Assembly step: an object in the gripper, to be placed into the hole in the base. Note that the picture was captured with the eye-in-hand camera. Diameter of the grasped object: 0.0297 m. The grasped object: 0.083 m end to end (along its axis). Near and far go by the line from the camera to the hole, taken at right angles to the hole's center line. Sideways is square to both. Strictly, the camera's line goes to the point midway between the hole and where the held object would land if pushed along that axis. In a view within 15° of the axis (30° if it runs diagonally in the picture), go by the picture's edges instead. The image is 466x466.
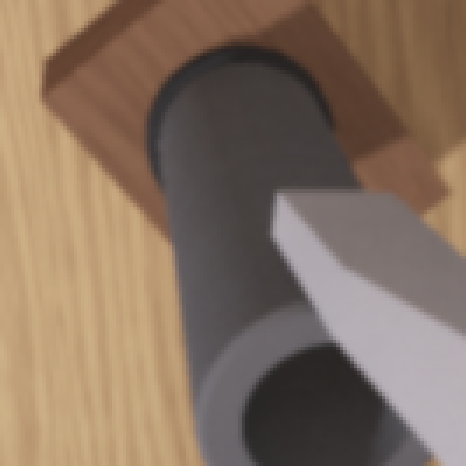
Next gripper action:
It's lined up and straight, so slide it straight in.
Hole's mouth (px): [241, 143]
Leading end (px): [242, 144]
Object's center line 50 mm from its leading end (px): [286, 278]
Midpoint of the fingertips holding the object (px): [310, 353]
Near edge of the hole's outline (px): [215, 66]
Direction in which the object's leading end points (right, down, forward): [0.12, -0.41, 0.90]
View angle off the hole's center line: 22.5°
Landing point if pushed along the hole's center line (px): [242, 143]
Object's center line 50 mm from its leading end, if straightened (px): [286, 280]
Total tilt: 0.3°
